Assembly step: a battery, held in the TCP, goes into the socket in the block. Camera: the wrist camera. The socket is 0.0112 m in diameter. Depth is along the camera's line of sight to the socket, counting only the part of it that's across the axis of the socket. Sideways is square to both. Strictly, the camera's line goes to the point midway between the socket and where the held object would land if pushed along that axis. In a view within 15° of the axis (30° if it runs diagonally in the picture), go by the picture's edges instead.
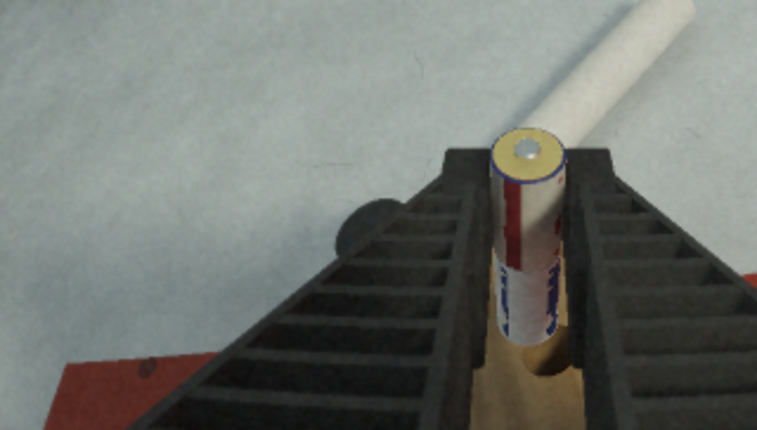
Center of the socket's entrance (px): (550, 350)
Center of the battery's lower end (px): (527, 321)
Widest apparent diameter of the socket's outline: 61 px
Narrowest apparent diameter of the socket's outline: 49 px
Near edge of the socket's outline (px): (565, 370)
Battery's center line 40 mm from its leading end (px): (527, 172)
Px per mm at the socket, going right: 5.4
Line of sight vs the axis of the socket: 35 degrees
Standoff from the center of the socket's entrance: 0.0110 m
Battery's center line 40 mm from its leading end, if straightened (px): (425, 181)
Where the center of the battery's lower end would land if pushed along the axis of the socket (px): (549, 350)

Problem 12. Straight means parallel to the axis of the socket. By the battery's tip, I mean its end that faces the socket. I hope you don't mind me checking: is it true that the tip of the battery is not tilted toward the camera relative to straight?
Yes
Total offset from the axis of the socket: 0.0001 m
